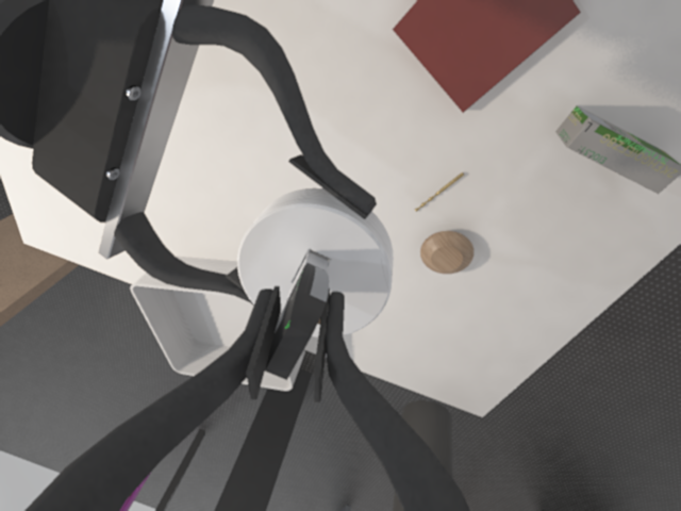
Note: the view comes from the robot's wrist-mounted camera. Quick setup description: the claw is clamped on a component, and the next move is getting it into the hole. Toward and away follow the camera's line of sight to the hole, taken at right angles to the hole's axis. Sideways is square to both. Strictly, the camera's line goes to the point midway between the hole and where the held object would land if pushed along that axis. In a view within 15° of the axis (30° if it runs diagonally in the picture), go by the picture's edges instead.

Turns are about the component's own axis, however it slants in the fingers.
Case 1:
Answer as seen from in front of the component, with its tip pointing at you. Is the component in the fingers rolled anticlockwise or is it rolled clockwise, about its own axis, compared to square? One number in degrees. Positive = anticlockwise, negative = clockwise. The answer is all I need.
+25.0
